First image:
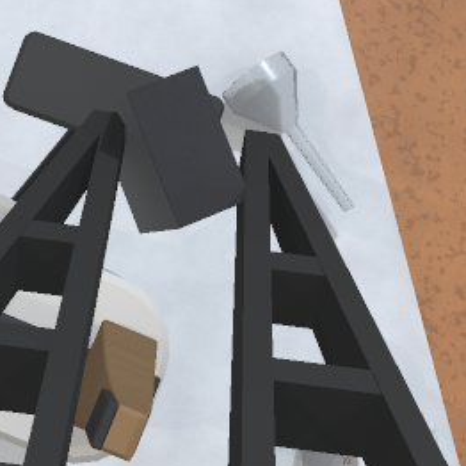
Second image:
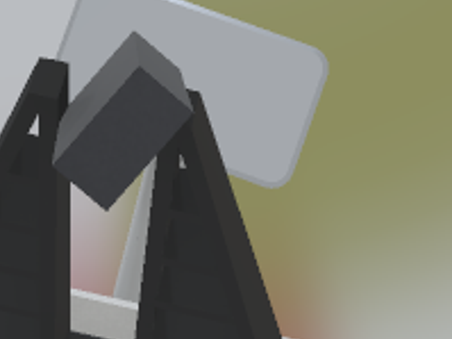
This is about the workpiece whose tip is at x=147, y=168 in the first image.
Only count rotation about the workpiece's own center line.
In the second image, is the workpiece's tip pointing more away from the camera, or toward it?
Toward
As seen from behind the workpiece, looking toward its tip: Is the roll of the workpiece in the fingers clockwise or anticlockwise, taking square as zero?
Anticlockwise
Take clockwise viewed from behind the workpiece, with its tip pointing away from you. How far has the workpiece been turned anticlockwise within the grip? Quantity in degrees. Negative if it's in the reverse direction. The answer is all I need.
29
